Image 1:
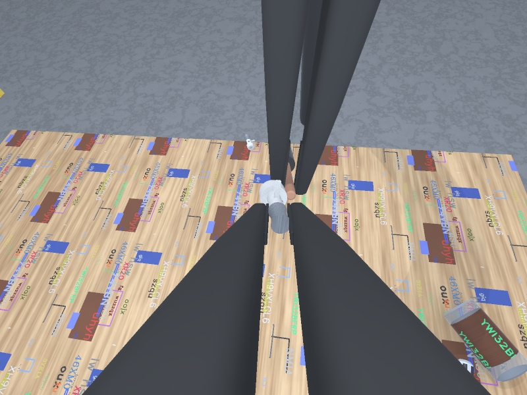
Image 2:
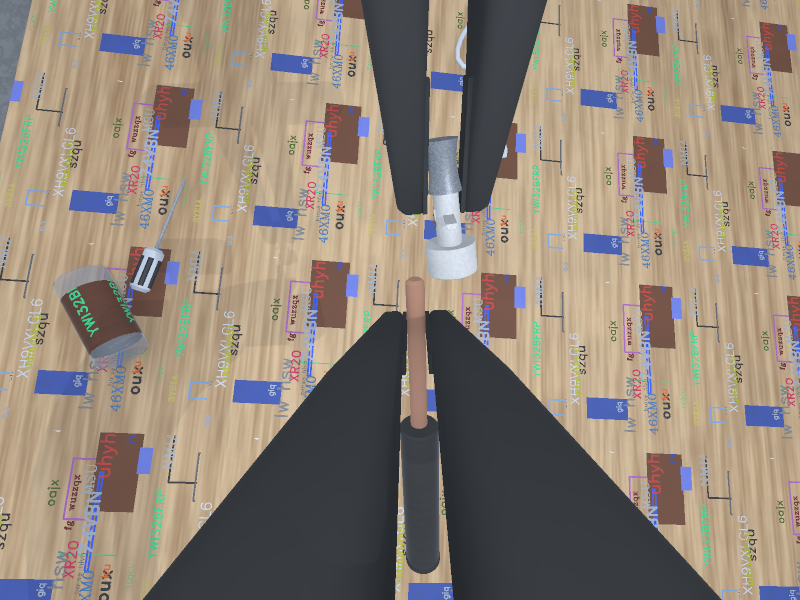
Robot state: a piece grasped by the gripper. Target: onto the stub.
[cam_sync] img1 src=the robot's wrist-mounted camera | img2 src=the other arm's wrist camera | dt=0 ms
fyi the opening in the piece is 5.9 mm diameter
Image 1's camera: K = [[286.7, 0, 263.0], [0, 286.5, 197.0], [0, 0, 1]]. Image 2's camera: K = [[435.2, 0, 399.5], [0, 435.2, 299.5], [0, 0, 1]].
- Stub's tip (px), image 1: [290, 196]
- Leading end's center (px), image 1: [271, 191]
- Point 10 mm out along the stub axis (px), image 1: [292, 204]
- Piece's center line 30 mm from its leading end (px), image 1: [279, 218]
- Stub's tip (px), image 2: [414, 278]
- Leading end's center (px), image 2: [452, 270]
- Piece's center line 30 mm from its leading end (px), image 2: [442, 160]
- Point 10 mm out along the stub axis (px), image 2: [413, 246]
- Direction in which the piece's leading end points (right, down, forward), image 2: [0.14, 0.89, 0.43]
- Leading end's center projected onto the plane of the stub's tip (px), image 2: [452, 281]
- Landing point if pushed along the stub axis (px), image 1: [271, 189]

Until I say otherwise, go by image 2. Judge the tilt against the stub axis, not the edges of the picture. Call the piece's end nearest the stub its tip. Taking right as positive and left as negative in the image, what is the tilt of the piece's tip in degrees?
6°

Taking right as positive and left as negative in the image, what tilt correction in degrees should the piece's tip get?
-6°

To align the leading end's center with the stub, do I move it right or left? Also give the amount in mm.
Left, 10.9 mm

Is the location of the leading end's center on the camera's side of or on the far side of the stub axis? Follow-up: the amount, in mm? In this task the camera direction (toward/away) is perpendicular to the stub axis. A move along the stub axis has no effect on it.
Camera's side, 2.5 mm

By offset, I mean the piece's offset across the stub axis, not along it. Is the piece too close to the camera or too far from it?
Too close
